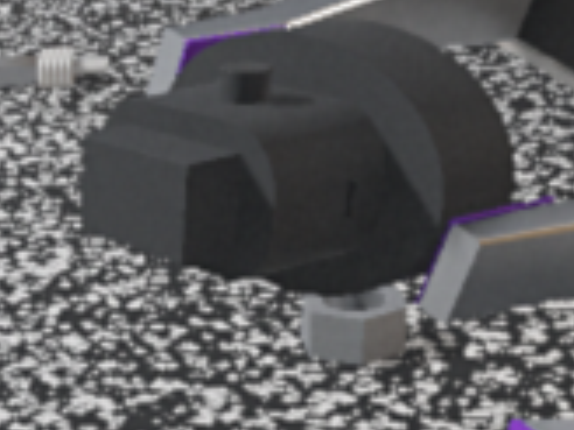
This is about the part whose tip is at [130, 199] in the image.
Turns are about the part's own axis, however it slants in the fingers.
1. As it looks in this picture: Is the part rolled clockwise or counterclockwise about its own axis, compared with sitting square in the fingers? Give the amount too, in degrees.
counterclockwise, 17.6°

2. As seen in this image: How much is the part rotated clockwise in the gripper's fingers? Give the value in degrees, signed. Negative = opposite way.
-17.6

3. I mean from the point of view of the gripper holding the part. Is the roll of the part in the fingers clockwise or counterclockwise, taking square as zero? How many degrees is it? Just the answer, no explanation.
clockwise, 17.6°
